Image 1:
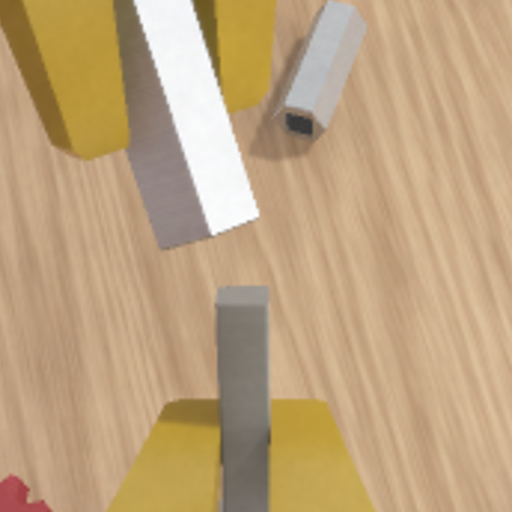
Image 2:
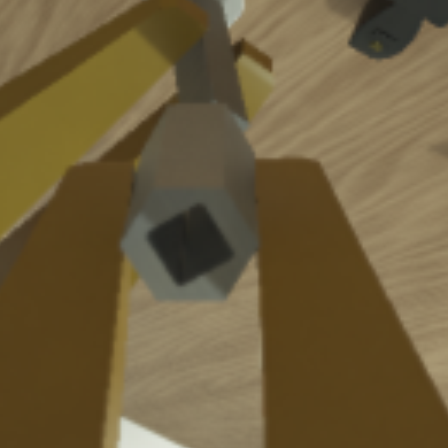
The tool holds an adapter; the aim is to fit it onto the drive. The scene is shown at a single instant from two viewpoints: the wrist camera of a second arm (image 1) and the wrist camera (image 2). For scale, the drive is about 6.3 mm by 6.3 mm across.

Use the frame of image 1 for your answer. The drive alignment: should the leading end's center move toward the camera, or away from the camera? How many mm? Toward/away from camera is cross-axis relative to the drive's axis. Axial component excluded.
0.0 mm
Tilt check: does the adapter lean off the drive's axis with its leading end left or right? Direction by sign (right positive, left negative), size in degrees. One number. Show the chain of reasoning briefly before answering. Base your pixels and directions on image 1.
Leading end at [208, 233]
20 mm back along its center line: [151, 61]
If it were straight, that would be at [200, 55]
The difference has a component of 51.2 px left
At about 9.09 px/mm, that's 51.2 / 9.09 = 5.6 mm
Its back end leans asin(5.6 / 20) = 16° that way, so its leading end points right
Answer: 16
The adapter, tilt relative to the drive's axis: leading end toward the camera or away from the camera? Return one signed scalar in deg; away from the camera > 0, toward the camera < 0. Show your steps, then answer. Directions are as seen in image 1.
If it were straight, the adapter would be seen about 73° from end-on
It's seen about 85° from end-on
Its back end leans 85 - 73 = 12° away from the camera, so its leading end points toward the camera
Answer: -12
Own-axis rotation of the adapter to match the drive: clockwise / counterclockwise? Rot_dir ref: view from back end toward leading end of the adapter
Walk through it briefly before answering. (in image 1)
Across its leading end, its midline runs from [161, 245] to [256, 219]
Matched to the drive, that would run from [155, 249] to [260, 216]
So it's rolled about 20° clockwise
Answer: Counterclockwise
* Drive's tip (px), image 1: [242, 295]
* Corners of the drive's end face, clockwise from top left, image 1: [217, 286], [269, 286], [268, 304], [214, 305]
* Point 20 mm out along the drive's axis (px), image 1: [238, 127]
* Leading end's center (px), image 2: [198, 151]
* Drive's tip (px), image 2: [216, 129]
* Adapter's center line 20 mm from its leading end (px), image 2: [193, 203]
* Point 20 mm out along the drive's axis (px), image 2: [234, 225]
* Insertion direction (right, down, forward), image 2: [-0.14, -0.62, 0.77]
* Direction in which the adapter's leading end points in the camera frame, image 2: [-0.03, -0.34, 0.94]
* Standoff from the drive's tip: 7.9 mm
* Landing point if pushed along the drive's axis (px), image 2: [192, 115]
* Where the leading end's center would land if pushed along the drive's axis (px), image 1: [210, 296]
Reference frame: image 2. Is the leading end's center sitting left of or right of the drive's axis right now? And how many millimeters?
2.7 mm left
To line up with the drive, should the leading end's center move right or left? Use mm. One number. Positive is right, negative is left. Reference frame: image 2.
2.7
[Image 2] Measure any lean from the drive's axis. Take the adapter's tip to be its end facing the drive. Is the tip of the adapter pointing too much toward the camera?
No
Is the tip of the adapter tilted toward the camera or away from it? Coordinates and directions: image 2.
away
